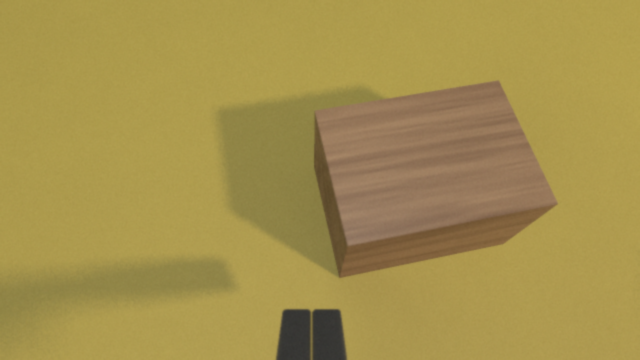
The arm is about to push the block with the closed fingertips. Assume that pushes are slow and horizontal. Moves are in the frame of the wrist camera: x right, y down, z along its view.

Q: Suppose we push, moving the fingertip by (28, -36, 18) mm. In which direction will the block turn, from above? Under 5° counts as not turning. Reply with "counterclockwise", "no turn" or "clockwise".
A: clockwise

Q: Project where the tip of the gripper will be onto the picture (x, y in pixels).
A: (416, 171)
